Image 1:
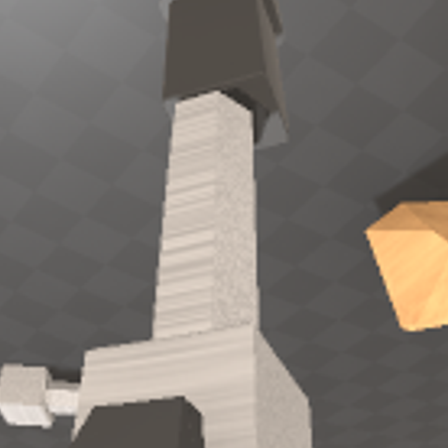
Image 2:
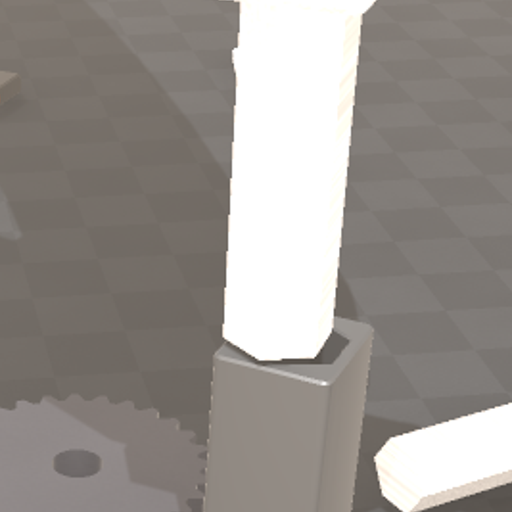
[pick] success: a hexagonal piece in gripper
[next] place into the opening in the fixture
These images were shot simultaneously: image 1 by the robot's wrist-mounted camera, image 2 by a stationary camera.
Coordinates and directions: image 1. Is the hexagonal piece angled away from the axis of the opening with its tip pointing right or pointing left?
right
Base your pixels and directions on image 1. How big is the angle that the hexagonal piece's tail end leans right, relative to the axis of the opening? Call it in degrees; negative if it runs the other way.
-2
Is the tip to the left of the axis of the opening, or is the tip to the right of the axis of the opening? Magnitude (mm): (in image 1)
2.8 mm left
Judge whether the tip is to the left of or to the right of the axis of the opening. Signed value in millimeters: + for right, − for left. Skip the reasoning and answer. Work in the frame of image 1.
-2.8
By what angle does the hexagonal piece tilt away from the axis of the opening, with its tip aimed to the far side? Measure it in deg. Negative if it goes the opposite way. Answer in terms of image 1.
-1
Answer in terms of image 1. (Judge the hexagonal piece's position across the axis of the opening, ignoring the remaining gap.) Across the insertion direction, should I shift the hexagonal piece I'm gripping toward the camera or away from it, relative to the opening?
I should shift it away from the camera.
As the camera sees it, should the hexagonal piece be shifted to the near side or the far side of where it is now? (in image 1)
the far side
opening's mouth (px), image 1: (227, 122)
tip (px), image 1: (211, 124)
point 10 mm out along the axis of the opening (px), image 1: (229, 161)
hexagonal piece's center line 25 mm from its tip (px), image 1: (207, 234)
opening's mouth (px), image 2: (295, 339)
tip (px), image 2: (277, 334)
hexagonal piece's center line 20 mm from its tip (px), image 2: (287, 200)
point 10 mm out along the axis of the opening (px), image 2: (301, 273)
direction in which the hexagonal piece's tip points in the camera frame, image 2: [0.03, 0.84, 0.54]
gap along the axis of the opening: 1.5 mm
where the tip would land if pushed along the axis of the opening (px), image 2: (276, 343)
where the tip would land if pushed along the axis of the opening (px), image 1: (211, 118)
